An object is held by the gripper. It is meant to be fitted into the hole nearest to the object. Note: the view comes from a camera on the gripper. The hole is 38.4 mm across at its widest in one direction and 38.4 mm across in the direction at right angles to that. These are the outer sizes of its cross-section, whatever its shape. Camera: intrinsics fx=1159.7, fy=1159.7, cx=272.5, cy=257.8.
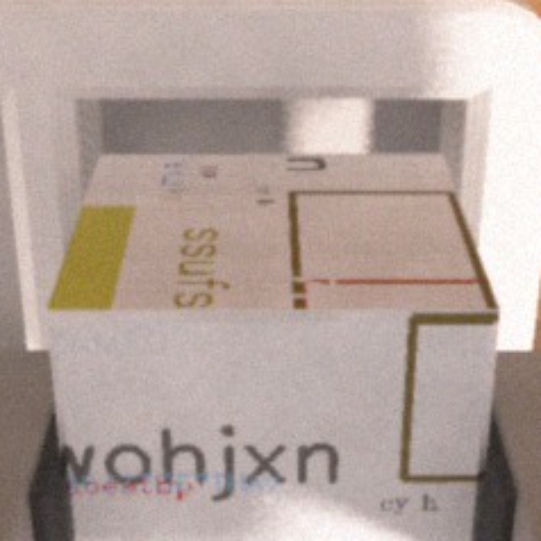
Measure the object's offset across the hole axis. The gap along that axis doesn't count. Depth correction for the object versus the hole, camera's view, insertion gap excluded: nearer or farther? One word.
farther
